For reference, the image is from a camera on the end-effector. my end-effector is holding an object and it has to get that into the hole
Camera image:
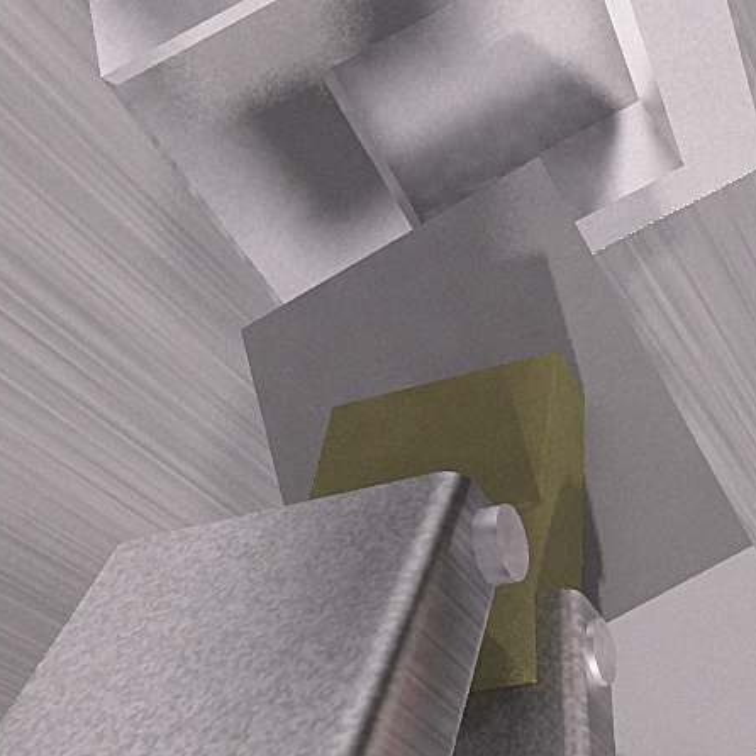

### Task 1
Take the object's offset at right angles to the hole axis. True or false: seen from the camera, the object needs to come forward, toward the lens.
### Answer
True
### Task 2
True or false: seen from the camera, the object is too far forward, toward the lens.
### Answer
False
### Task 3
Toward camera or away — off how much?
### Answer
4.9 mm away from the camera.
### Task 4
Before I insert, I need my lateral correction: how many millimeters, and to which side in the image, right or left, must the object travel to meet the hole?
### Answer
16.7 mm, right
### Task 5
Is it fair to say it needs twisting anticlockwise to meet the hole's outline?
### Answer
No
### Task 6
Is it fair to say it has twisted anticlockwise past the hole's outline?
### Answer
Yes
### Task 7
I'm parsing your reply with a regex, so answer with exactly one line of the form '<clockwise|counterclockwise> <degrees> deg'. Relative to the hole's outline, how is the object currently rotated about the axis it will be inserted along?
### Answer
counterclockwise 3.2 deg
